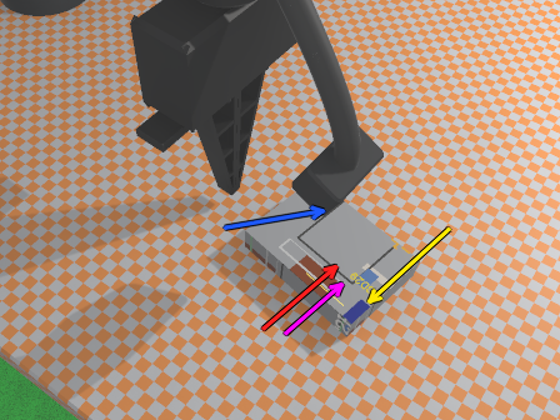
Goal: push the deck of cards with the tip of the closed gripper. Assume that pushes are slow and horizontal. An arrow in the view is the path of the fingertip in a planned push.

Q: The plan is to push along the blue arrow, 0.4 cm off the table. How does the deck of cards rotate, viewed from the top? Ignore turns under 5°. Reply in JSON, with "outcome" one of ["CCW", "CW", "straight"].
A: {"outcome": "CW"}
